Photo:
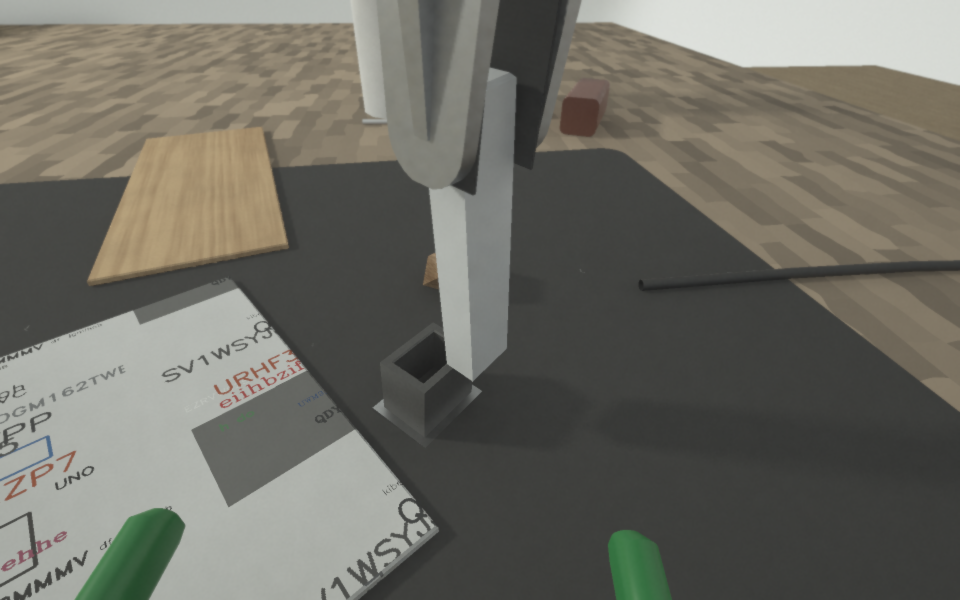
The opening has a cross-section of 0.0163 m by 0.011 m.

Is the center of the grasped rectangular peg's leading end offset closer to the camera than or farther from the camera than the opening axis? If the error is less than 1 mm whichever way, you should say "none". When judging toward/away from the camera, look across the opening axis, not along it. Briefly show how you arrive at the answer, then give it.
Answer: Leading end at (477, 358), opening at (429, 355)
Gap along the axis ≈ 2.2 mm
Pushed straight in, it lands at (476, 363)
Its miss has a component of 6.4 px closer to the camera
Scale that way ≈ 2.68 px/mm
Offset = 6.4 / 2.68 = 2.4 mm
Final answer: Closer

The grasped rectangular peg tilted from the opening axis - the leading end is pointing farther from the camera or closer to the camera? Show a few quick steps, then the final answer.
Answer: Leading end at (477, 358)
30 mm back along its center line: (474, 273)
If it were straight, that would be at (486, 268)
The difference has a component of 4.6 px closer to the camera
At about 2.59 px/mm, that's 4.6 / 2.59 = 1.8 mm
Its rear end leans asin(1.8 / 30) = 3° that way, so its leading end points farther from the camera
Final answer: Farther

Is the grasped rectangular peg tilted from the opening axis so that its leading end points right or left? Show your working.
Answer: Leading end at (477, 358)
30 mm back along its center line: (474, 273)
If it were straight, that would be at (486, 268)
The difference has a component of 11.9 px left
At about 4.38 px/mm, that's 11.9 / 4.38 = 2.7 mm
Its rear end leans asin(2.7 / 30) = 5° that way, so its leading end points right
Final answer: Right

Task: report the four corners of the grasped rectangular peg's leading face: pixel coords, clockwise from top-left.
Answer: (451, 365), (481, 338), (502, 350), (472, 379)

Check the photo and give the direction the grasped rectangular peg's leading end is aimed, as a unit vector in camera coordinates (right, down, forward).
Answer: [0.02, 0.73, 0.68]
